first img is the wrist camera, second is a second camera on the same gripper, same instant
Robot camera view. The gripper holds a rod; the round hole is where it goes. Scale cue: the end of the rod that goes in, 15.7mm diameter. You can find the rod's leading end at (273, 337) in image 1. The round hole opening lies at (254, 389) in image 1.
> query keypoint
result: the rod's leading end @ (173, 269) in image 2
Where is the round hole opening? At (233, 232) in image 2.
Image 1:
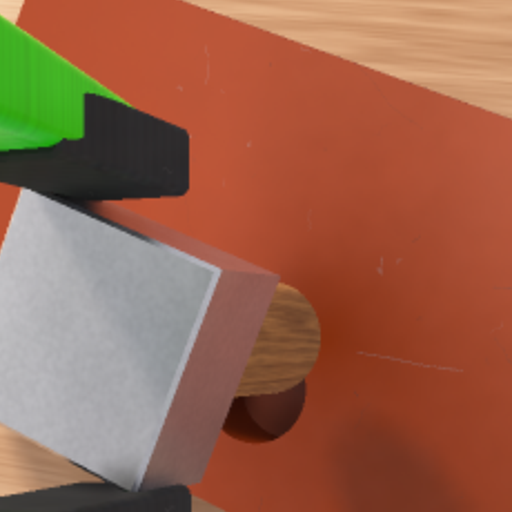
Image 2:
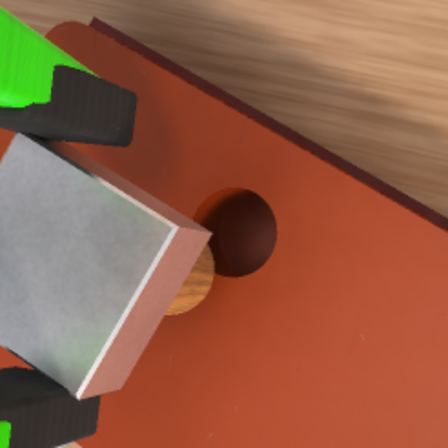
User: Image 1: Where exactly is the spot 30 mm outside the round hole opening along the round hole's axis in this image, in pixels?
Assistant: (173, 394)
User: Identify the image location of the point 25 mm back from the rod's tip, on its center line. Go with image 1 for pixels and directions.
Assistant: (196, 337)
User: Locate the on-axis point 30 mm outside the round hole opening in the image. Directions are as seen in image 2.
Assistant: (176, 224)
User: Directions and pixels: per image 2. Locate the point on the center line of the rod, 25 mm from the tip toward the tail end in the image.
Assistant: (124, 266)
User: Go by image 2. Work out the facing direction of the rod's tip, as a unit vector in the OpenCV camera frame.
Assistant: [0.32, 0.01, 0.95]
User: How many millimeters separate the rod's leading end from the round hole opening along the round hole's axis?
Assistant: 10.2 mm
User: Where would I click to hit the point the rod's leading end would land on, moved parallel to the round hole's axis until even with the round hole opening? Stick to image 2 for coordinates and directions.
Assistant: (192, 269)
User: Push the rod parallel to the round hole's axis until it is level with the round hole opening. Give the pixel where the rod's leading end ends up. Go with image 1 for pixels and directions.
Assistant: (296, 338)
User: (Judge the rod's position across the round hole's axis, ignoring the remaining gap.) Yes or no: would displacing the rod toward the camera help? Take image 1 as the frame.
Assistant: No
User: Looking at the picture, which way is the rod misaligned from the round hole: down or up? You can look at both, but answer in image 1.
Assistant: Up
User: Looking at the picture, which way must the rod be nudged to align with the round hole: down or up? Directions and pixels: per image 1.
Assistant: Down
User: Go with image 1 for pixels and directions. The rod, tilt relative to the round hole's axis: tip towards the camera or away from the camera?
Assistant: towards
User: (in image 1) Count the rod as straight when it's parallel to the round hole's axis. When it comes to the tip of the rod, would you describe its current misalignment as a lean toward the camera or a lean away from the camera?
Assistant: Toward
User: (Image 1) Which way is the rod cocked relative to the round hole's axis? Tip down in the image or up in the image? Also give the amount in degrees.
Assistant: 1.0° up
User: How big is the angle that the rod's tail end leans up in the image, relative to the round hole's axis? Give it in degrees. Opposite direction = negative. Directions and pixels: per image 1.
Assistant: -1.0
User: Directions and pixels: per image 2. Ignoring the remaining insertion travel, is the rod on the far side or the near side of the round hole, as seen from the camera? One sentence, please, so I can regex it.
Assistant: It is on the far side.
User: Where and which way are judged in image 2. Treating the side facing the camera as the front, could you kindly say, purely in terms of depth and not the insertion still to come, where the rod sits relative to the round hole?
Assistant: Behind it
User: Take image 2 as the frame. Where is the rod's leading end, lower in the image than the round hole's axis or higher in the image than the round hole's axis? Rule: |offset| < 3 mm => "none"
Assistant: lower
